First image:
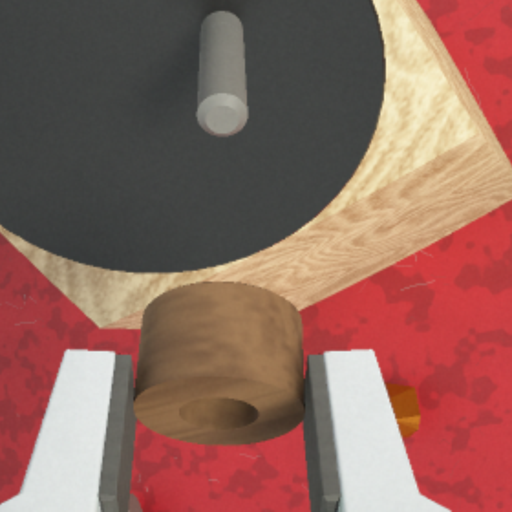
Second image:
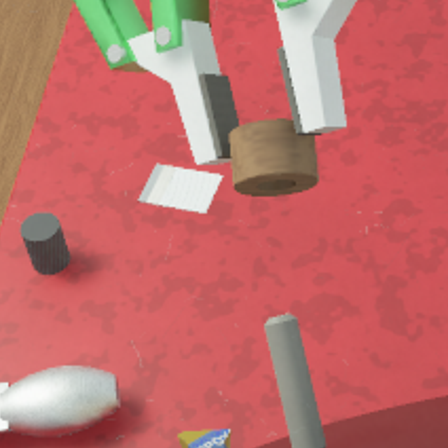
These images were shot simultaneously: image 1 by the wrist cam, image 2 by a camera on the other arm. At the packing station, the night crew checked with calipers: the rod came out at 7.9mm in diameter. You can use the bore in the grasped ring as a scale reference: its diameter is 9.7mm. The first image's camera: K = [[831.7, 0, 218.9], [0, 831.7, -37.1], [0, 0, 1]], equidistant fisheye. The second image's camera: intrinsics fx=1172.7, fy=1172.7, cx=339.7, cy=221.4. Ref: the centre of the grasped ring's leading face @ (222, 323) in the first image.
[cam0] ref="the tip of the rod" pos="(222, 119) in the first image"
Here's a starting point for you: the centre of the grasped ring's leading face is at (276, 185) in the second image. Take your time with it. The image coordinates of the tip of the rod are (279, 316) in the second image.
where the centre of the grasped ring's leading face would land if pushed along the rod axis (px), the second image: (305, 308)
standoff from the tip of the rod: 30.7 mm

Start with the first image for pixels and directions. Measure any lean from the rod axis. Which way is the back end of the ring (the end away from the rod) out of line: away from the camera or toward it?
Away from the camera

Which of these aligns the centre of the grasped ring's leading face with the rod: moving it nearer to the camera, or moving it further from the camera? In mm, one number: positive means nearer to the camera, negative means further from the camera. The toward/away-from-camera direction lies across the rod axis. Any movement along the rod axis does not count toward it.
12.8

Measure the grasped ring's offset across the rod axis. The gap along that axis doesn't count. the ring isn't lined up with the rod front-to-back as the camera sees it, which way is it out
back, away from the camera
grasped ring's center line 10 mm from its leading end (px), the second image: (273, 146)
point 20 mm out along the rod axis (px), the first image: (222, 198)
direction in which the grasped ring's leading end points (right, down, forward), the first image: [0.03, -0.56, 0.83]
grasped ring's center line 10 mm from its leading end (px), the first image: (219, 389)

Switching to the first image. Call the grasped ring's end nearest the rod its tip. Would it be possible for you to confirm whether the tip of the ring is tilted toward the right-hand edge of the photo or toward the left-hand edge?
It is tilted toward the right-hand edge.
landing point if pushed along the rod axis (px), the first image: (221, 186)

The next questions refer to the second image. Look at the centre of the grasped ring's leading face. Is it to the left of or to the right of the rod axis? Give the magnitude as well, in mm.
right, 6.3 mm

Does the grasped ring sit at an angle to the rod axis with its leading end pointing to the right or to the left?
left

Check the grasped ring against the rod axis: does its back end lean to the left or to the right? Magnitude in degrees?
right, 8°
